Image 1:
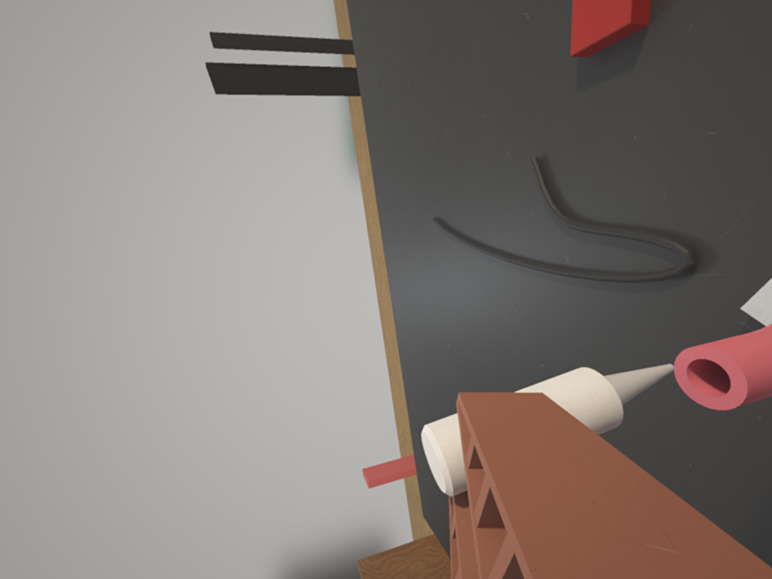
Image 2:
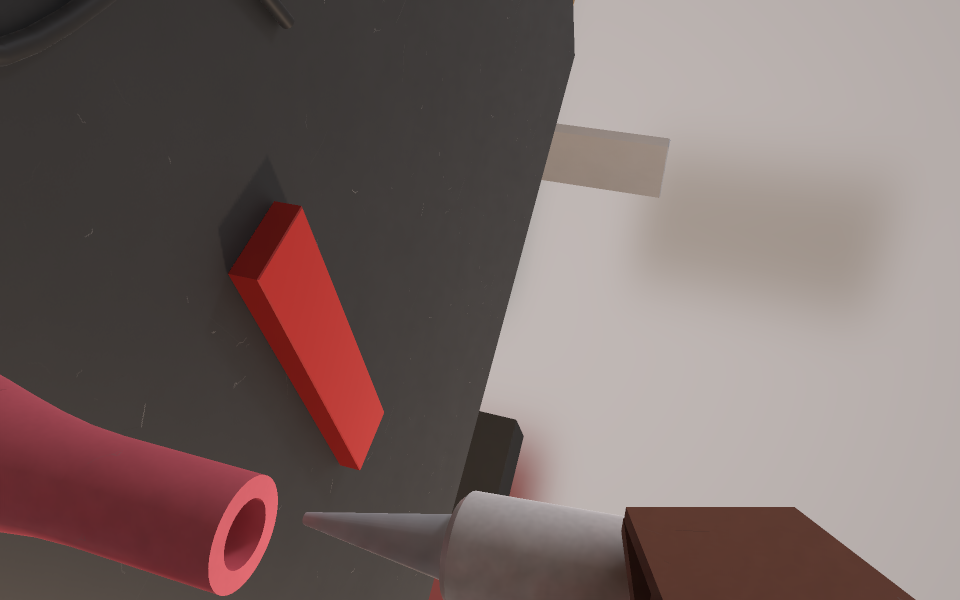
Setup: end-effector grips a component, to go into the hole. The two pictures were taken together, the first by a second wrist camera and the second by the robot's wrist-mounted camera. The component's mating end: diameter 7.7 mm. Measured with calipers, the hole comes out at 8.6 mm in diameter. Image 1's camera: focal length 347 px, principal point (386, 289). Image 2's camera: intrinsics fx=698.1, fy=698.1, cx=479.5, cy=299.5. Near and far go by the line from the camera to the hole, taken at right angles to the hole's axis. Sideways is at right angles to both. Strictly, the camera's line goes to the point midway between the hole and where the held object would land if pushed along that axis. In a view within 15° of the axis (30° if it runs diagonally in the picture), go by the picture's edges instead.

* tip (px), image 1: (671, 367)
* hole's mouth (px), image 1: (707, 377)
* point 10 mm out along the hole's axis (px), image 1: (675, 386)
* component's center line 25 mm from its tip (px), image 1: (581, 402)
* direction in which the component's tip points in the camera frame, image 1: [0.94, -0.26, 0.20]
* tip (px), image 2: (305, 518)
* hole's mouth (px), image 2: (245, 533)
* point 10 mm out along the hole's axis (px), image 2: (320, 556)
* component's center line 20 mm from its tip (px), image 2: (456, 548)
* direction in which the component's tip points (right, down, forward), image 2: [-0.94, -0.07, 0.32]
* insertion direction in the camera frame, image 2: [-0.95, -0.19, 0.23]
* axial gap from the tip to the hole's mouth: 5.5 mm
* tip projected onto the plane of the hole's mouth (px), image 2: (266, 507)
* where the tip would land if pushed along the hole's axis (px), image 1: (688, 362)

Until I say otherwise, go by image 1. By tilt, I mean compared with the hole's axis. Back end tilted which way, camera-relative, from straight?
Away from the camera.

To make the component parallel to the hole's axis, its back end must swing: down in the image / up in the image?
up

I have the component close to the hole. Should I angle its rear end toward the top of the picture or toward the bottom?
Top

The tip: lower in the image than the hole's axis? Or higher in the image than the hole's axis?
higher

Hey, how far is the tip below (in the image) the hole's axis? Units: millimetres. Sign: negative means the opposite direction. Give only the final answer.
-4.1

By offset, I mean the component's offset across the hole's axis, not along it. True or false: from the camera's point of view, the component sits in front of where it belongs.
False

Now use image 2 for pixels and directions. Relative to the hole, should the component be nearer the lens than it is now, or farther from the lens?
Nearer

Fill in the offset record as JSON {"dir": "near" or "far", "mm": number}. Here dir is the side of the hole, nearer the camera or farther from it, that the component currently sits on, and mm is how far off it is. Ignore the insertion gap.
{"dir": "far", "mm": 2.8}

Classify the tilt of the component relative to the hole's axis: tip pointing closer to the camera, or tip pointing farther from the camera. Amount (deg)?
8° farther

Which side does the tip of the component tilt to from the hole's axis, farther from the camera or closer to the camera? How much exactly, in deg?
8° farther
